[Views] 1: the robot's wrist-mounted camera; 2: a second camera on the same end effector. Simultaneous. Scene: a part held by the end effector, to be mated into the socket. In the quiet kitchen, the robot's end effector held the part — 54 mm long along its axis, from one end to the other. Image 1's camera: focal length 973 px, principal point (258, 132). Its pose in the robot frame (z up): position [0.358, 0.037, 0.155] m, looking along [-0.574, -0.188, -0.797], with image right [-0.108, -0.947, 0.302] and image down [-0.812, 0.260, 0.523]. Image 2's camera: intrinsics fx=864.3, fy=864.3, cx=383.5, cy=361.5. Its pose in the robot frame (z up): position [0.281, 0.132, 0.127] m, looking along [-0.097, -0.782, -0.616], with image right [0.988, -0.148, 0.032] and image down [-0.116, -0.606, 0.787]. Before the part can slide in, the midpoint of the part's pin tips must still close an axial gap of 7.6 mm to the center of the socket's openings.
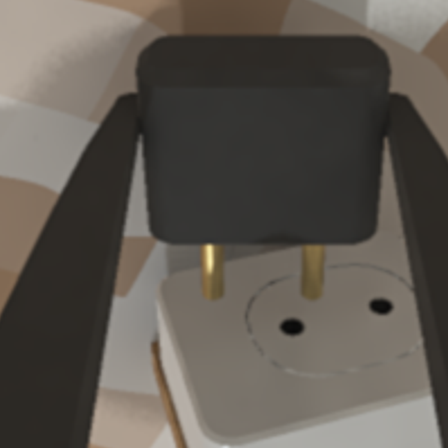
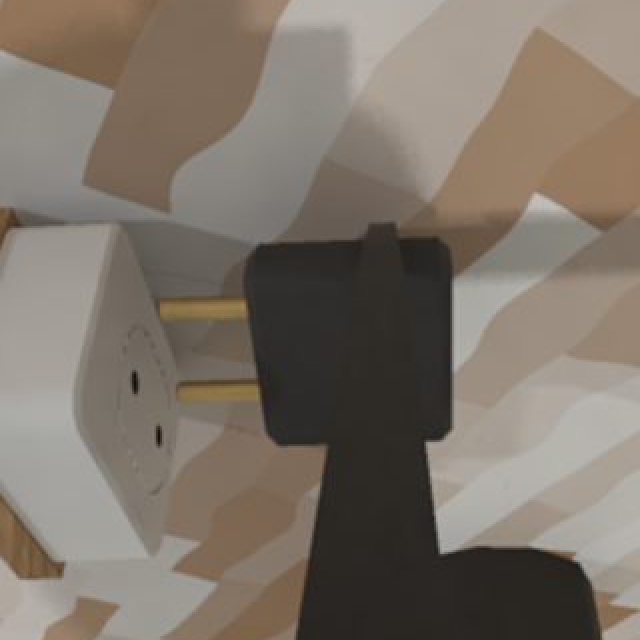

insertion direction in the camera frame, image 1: [0.00, 0.84, 0.55]

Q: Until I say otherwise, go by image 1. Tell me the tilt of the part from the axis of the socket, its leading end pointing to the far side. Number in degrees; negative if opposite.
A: 1.1
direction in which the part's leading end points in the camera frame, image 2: [-1.00, 0.04, 0.02]

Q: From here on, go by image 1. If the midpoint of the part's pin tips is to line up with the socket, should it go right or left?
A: right

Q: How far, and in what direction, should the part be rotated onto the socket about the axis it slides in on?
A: 17.6 degrees counterclockwise

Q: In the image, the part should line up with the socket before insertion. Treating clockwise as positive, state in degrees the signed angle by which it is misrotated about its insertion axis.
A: +17.6°
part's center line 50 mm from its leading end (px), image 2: (430, 343)
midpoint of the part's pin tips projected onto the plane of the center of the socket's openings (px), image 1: (262, 322)
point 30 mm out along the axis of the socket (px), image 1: (343, 196)
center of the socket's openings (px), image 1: (337, 316)
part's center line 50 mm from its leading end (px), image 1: (263, 72)
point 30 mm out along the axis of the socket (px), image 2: (294, 403)

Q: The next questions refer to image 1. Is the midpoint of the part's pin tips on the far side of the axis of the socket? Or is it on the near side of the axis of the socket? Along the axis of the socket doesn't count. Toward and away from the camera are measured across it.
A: near side
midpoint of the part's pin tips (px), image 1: (262, 294)
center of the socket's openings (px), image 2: (147, 410)
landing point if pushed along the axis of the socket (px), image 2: (130, 354)
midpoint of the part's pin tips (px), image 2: (169, 352)
